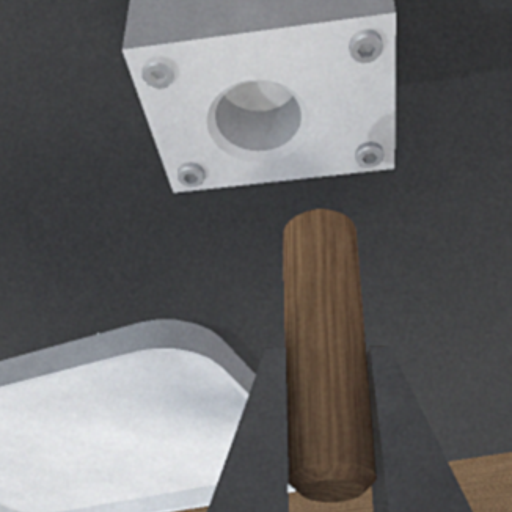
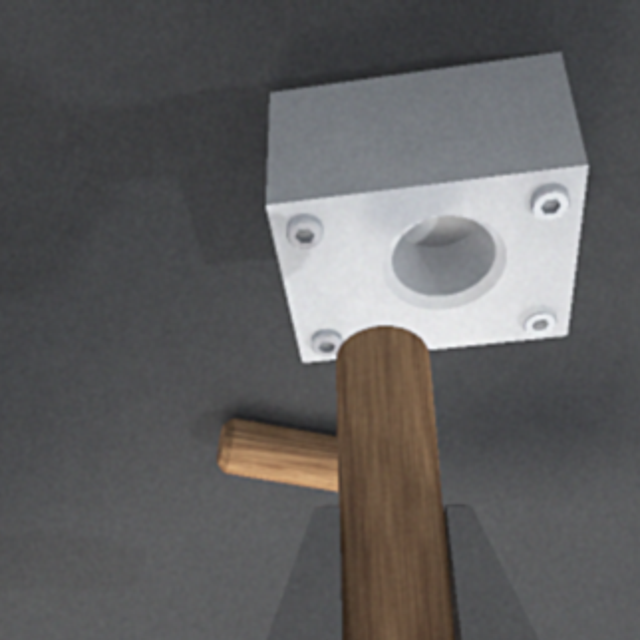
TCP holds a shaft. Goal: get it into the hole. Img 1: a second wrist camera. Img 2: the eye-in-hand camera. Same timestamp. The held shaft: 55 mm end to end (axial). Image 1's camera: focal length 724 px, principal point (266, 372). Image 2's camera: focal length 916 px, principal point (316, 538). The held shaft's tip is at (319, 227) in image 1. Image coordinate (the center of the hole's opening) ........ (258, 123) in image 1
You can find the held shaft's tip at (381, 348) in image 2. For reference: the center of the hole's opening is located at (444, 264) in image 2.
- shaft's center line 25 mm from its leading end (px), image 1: (324, 333)
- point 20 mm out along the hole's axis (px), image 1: (258, 194)
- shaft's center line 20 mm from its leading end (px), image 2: (387, 452)
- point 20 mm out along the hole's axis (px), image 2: (453, 351)
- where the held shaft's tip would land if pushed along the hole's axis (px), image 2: (376, 241)
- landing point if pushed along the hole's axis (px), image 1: (314, 142)

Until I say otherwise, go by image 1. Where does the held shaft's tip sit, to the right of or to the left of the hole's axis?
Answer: right

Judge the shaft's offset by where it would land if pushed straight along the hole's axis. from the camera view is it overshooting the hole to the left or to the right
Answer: to the right

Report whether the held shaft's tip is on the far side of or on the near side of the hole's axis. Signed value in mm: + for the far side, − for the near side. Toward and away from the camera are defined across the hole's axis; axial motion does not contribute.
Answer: +5.6

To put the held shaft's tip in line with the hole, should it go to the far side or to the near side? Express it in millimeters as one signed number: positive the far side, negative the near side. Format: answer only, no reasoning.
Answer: -5.6

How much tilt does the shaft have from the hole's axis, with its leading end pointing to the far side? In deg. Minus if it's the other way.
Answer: 0

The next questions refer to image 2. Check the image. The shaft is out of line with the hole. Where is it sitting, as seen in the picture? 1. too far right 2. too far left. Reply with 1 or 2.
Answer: 2
